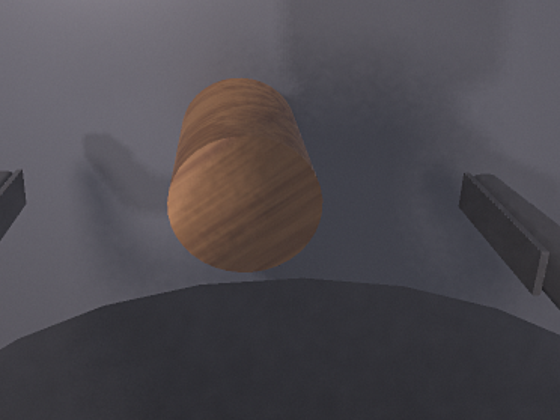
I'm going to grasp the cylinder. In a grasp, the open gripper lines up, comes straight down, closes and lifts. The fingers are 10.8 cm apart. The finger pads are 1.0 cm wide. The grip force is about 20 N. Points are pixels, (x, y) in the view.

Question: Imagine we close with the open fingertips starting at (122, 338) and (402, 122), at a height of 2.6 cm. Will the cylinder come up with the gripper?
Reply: No
